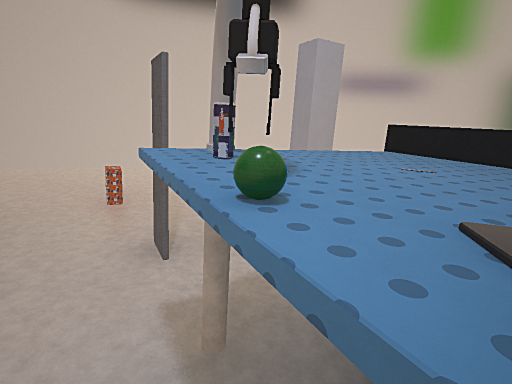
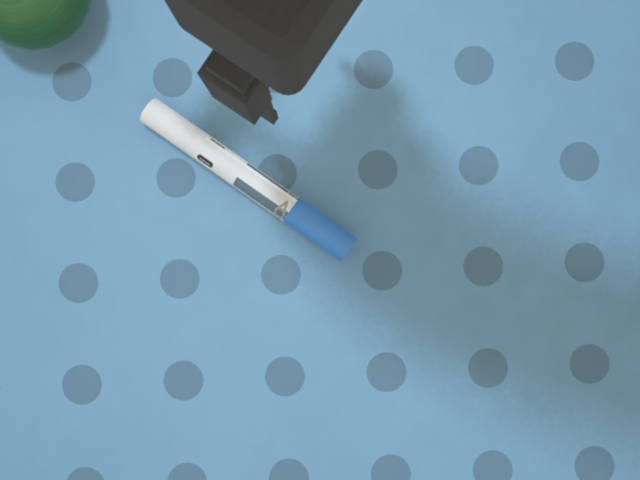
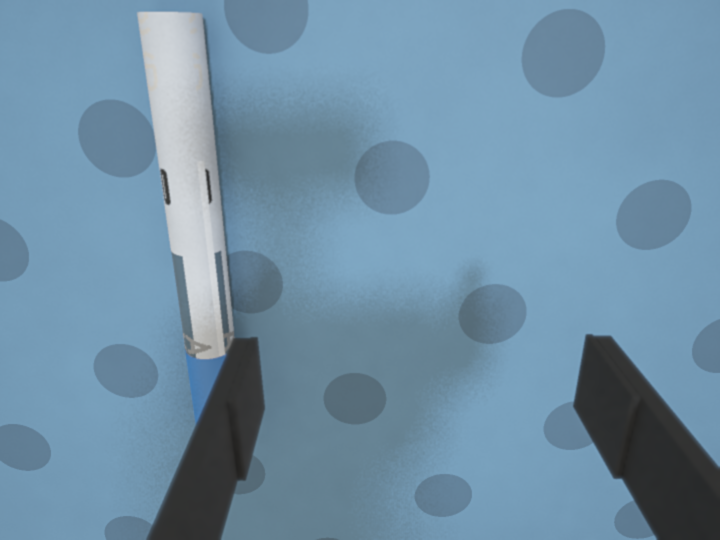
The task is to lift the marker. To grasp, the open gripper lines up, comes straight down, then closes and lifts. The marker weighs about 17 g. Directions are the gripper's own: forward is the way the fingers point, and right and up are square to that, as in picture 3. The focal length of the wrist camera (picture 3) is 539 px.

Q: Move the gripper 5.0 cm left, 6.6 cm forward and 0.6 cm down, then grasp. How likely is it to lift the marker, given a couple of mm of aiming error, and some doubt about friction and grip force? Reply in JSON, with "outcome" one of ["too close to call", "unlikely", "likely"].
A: {"outcome": "likely"}

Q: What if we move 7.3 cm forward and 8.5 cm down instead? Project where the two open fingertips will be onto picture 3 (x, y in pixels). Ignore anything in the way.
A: (314, 450) and (474, 449)

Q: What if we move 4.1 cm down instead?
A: (277, 527) and (551, 526)

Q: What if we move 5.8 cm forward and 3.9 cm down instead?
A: (303, 372) and (494, 371)

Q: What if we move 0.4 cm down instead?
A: (263, 388) and (575, 386)

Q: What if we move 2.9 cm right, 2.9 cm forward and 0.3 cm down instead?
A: (401, 314) and (653, 312)

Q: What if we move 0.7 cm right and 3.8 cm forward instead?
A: (313, 288) and (550, 286)

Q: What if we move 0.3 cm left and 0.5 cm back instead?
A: (240, 388) and (571, 386)

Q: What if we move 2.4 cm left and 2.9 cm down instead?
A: (162, 488) and (445, 486)
